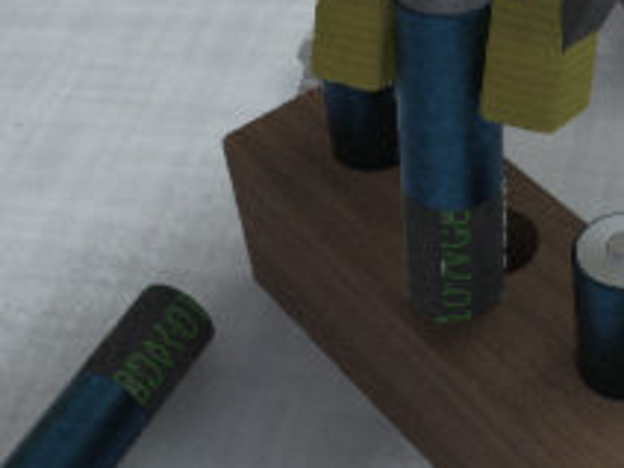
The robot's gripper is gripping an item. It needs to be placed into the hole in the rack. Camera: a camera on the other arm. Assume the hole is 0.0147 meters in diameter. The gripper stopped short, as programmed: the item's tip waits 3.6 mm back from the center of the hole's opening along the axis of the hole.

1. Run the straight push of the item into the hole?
Not yet. Tilt the item's top 4° left and 8° to the near side, pivoting on its tip. Move the item 6 mm right and 12 mm to the far side. Then guide it straight in.
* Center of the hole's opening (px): [491, 241]
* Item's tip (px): [455, 291]
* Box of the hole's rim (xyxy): [443, 207, 539, 277]
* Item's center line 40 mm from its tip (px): [448, 54]
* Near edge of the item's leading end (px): [459, 323]
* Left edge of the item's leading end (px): [406, 294]
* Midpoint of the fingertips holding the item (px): [449, 91]
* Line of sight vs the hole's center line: 44°
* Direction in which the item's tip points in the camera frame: [-0.01, 0.86, 0.50]
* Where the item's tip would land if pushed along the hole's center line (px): [457, 307]
